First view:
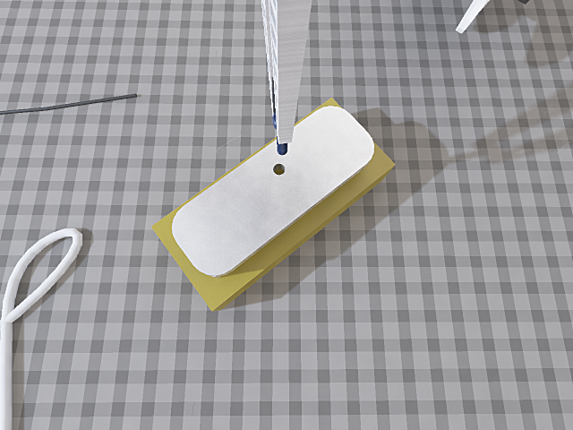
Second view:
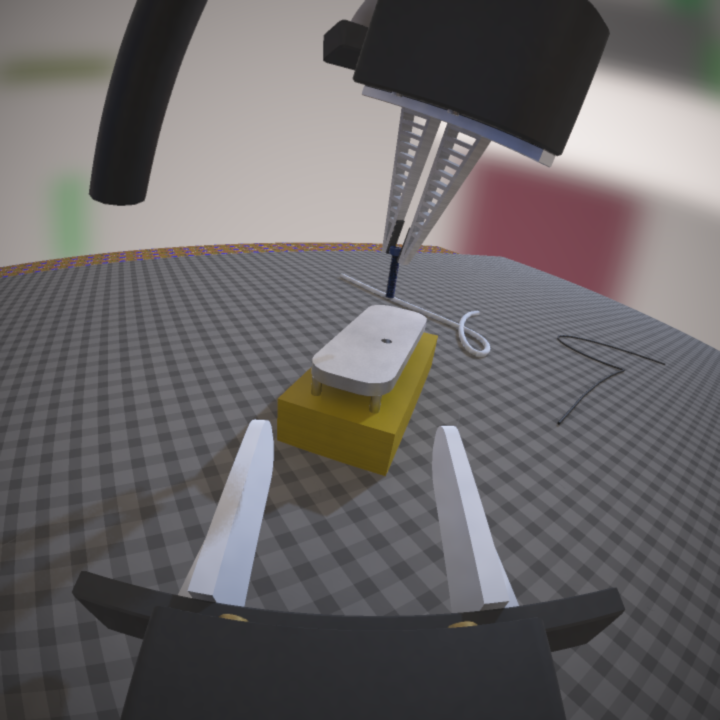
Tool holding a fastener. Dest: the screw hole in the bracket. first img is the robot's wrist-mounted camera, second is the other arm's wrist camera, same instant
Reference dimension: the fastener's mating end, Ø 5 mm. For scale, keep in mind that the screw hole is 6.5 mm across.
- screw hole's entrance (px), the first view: (279, 169)
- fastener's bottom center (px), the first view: (282, 150)
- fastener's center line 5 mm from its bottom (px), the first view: (282, 145)
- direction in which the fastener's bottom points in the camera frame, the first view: [-0.02, 0.26, 0.96]
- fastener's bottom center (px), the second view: (389, 297)
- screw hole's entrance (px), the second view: (386, 341)
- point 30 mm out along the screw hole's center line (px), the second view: (394, 289)
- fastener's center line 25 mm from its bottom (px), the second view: (396, 251)
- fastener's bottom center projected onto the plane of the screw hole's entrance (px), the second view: (382, 340)
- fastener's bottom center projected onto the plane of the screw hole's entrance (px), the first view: (282, 172)

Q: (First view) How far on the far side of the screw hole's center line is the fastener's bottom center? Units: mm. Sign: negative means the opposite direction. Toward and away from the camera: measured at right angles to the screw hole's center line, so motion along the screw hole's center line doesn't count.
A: -1.7

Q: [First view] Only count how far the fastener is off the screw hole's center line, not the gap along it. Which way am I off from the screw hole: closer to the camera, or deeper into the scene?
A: Closer to the camera.

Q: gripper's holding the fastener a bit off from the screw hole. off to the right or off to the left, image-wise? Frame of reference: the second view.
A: to the left

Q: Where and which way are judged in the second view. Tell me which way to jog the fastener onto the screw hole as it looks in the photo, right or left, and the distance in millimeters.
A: Right, 2.2 millimeters
